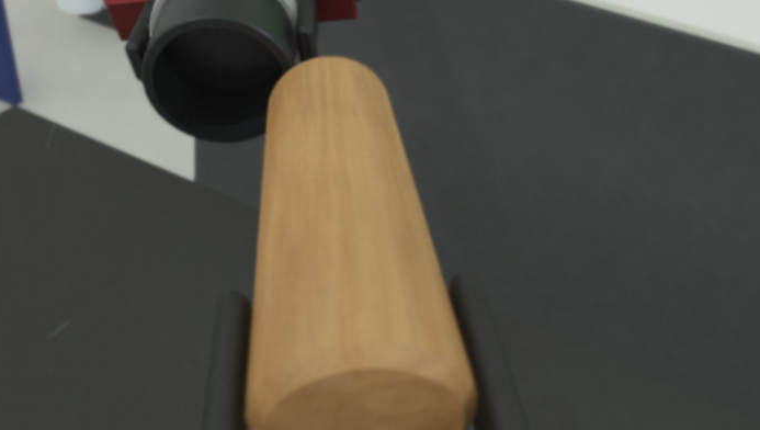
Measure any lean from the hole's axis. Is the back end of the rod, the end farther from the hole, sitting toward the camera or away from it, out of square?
Toward the camera

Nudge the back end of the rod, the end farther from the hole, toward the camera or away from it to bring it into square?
Away from it

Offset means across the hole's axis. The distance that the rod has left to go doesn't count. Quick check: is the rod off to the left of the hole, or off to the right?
It's off to the right.

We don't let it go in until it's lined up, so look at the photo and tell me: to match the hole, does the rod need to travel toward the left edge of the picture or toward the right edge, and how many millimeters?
Toward the left edge, 24.9 mm

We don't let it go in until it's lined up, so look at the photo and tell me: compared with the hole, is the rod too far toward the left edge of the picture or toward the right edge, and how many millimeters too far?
Toward the right edge, 24.9 mm

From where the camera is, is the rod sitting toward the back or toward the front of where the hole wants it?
back

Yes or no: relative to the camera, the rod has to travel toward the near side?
Yes

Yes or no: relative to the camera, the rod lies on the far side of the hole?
Yes
